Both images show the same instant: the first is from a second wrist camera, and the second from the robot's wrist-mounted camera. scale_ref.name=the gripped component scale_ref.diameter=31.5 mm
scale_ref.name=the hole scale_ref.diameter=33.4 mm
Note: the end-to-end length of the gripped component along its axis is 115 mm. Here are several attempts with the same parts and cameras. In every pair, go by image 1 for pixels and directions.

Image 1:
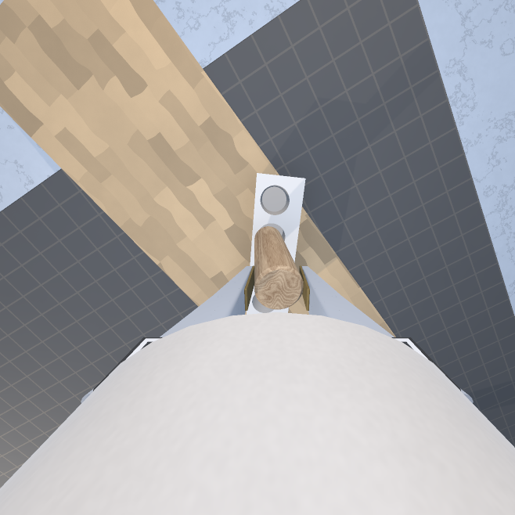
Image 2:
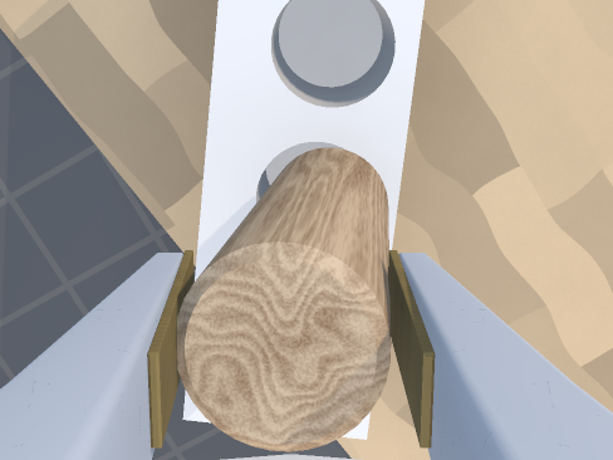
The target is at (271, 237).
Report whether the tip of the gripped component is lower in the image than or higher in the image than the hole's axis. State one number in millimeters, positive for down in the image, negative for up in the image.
1
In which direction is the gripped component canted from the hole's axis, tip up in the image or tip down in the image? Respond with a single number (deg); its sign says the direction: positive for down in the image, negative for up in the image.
-4
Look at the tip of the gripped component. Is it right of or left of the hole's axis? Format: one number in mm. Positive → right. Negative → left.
-4
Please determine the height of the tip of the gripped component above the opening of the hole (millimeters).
7

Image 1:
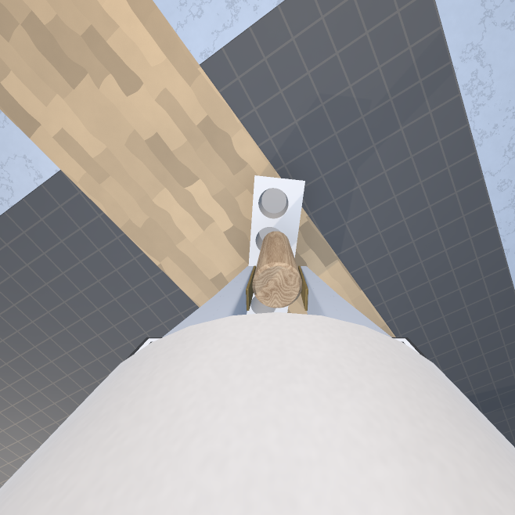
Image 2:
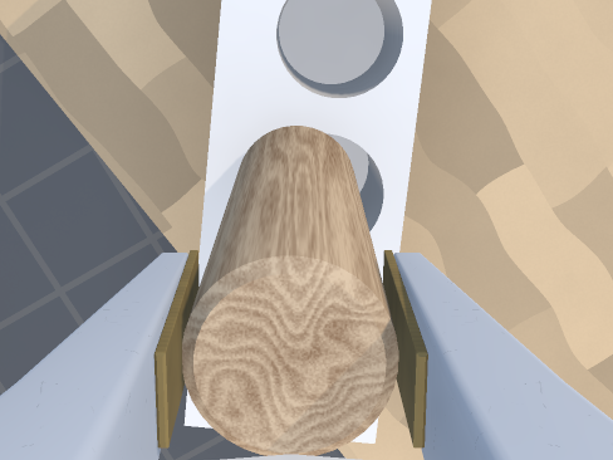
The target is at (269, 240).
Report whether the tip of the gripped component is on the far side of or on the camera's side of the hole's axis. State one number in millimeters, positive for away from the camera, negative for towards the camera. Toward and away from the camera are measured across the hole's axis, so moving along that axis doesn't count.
3
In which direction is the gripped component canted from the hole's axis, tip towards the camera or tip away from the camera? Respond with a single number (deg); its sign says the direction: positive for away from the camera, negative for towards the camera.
2
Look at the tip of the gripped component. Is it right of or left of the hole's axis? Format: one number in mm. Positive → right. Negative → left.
7
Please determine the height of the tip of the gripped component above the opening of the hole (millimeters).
1

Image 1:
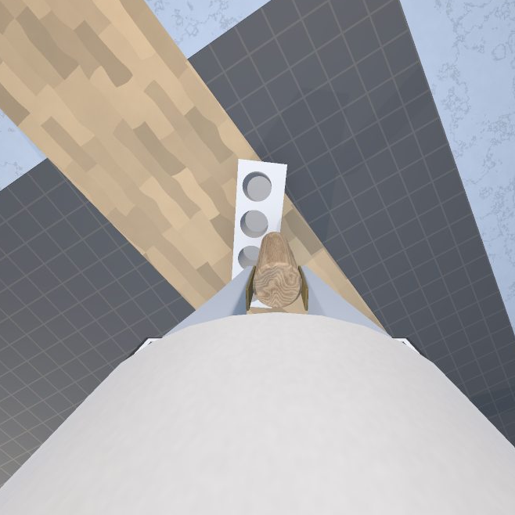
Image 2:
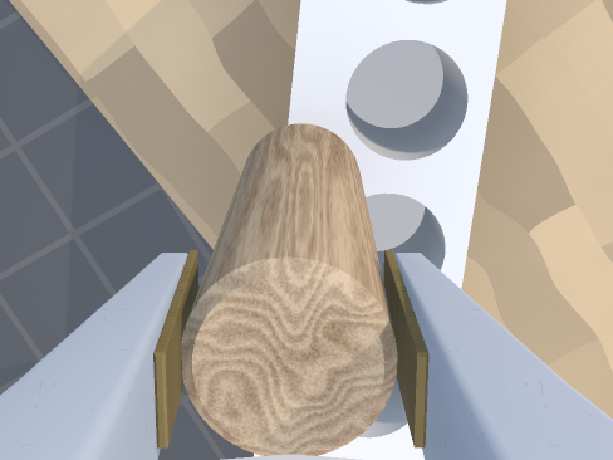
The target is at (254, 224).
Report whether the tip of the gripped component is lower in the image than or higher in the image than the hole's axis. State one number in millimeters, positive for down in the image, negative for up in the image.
23
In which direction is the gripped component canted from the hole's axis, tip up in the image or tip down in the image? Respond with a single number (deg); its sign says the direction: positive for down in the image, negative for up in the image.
-1
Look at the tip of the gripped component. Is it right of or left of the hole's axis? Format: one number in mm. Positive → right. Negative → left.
24
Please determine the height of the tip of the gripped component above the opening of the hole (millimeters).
10

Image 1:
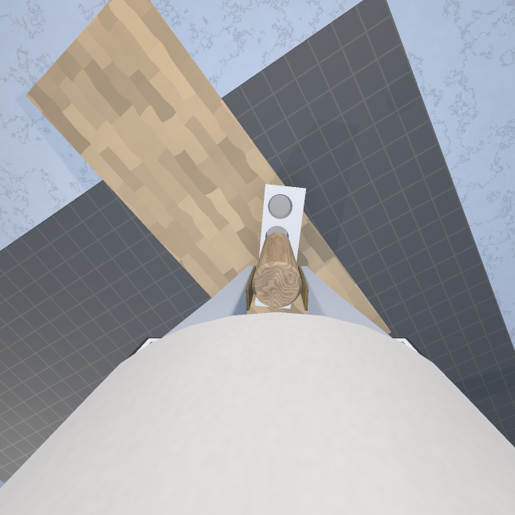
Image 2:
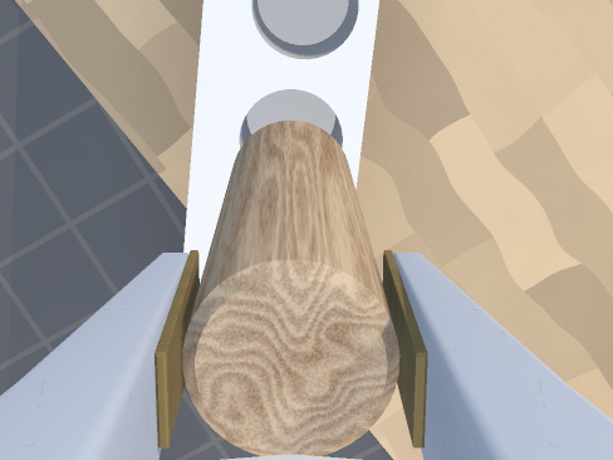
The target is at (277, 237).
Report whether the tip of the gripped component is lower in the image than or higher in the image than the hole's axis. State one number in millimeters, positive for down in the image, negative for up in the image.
0
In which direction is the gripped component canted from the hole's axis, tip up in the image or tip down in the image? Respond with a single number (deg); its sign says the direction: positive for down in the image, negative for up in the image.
0
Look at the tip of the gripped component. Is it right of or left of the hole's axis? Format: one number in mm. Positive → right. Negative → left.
0
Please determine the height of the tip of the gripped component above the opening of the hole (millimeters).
49
